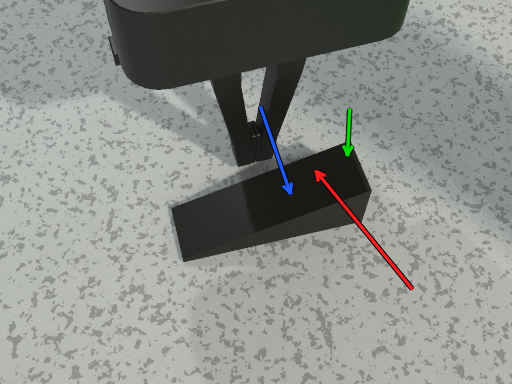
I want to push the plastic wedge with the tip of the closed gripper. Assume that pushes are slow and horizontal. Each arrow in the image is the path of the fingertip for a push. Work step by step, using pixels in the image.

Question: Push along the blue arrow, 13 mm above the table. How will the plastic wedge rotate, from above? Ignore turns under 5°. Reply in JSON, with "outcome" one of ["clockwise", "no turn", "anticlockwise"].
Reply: Center of mass: (291, 200)
Path: (260, 107) to (290, 192)
The line of the push goes through the center of mass.
That leaves almost no lever to turn it.
Answer: {"outcome": "no turn"}
